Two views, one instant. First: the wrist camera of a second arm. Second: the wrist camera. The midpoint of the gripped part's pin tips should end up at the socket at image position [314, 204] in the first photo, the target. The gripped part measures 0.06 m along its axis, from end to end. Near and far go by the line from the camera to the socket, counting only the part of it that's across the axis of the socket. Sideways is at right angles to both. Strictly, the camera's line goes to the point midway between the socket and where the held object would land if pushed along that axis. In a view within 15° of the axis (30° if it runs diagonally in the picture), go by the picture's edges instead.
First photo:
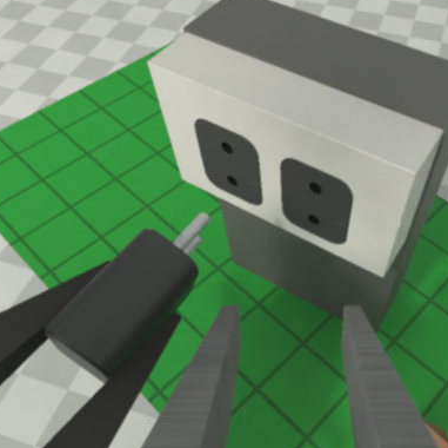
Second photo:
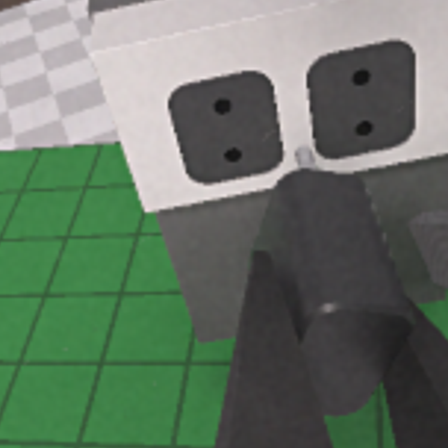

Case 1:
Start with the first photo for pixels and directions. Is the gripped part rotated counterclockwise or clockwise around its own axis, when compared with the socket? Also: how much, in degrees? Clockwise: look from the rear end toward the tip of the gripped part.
23° clockwise
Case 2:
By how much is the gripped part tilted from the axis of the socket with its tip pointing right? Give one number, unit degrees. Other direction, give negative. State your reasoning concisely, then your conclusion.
Tip at (201, 227)
50 mm back along its center line: (104, 334)
If it were straight, that would be at (104, 334)
The difference has a component of 0.0 px left
At about 3.27 px/mm, that's 0.0 / 3.27 = 0.0 mm
Its rear end leans asin(0.0 / 50) = 0° that way
Answer: 0
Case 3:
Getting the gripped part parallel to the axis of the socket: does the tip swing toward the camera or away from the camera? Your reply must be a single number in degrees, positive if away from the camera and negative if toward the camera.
0
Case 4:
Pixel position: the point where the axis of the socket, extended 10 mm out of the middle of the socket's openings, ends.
(301, 221)
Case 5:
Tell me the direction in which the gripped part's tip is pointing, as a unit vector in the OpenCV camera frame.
[0.51, -0.72, 0.46]
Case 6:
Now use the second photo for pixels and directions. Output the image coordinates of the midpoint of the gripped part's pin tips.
(292, 179)
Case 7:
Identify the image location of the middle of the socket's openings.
(362, 103)
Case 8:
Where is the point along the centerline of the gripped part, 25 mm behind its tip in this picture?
(309, 245)
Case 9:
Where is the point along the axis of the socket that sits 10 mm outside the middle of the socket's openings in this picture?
(370, 122)
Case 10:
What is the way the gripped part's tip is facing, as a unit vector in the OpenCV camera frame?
[-0.07, -0.68, 0.73]
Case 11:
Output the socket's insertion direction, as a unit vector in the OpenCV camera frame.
[-0.07, -0.68, 0.73]
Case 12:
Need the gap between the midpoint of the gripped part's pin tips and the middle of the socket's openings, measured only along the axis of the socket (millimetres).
36.9
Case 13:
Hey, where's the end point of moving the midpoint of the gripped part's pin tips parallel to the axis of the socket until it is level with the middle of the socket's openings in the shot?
(273, 101)
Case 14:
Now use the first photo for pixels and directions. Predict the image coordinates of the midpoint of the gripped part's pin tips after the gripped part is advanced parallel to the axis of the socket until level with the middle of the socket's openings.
(258, 165)
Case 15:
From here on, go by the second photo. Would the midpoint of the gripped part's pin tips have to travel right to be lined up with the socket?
yes
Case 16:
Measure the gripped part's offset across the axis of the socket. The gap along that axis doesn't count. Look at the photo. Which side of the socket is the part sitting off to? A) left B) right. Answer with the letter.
A
